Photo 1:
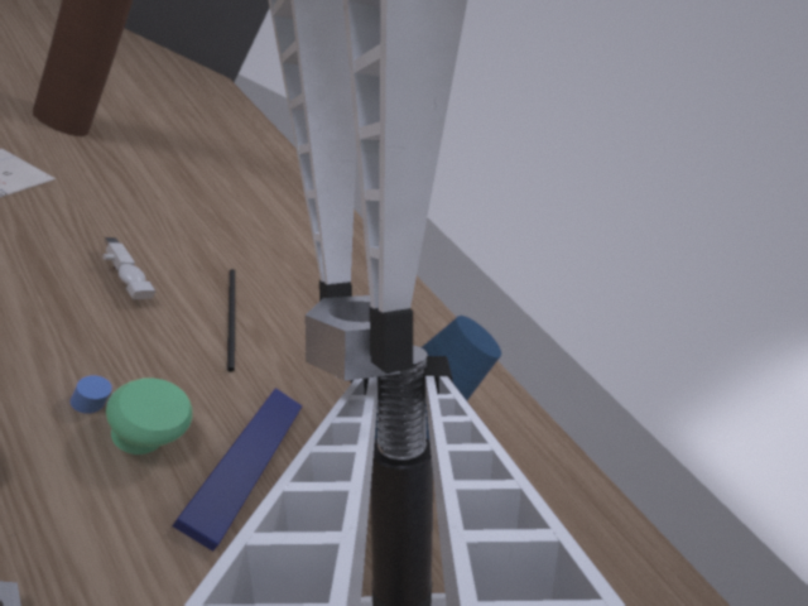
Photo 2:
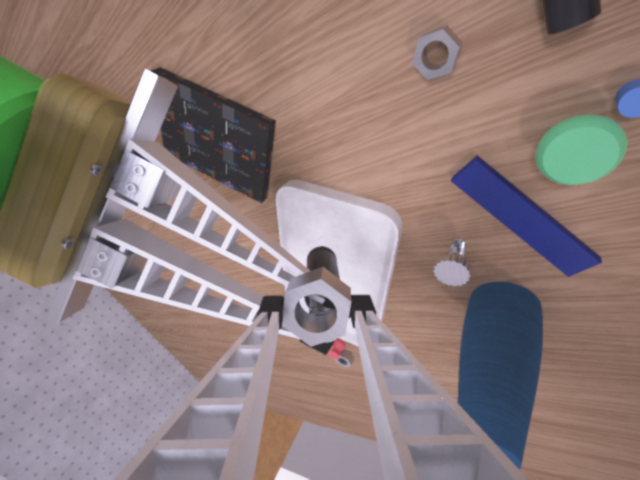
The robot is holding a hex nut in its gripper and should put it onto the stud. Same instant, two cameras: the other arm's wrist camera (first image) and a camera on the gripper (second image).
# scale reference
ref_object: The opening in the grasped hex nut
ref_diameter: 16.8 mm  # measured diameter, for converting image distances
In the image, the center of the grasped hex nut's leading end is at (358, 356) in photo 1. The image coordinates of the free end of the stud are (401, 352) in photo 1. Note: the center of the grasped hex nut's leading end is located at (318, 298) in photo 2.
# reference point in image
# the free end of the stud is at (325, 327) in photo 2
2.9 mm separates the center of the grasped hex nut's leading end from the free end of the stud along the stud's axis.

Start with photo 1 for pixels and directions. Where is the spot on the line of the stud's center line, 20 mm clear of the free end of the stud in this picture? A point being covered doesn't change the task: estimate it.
(401, 288)
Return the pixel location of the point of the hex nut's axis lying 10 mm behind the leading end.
(359, 323)
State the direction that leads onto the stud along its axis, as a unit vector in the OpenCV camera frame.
[0.00, 0.97, 0.25]
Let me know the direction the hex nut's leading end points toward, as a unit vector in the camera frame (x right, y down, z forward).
[-0.06, 0.95, 0.32]
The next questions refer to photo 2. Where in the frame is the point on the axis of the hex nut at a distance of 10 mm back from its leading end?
(316, 309)
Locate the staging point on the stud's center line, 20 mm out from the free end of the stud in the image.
(327, 353)
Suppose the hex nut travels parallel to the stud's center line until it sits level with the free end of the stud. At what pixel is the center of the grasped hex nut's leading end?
(318, 295)
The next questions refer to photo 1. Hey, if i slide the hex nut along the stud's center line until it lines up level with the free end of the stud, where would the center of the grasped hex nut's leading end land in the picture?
(359, 365)
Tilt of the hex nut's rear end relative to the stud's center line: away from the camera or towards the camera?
Towards
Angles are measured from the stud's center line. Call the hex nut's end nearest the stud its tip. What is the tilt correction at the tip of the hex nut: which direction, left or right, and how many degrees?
Right, 3°
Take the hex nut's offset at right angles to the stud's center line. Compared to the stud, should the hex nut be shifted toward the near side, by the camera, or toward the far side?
Toward the far side, 9.9 mm.
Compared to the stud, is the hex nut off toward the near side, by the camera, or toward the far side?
Toward the near side, 9.9 mm.
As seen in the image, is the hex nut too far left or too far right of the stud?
Too far left
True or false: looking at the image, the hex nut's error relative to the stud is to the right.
False
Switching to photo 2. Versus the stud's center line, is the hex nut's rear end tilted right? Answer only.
No
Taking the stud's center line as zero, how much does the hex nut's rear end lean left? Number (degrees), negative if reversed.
5
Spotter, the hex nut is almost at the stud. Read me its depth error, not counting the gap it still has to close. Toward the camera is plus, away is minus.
+15.8 mm
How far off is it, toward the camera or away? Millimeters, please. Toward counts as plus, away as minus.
+15.8 mm
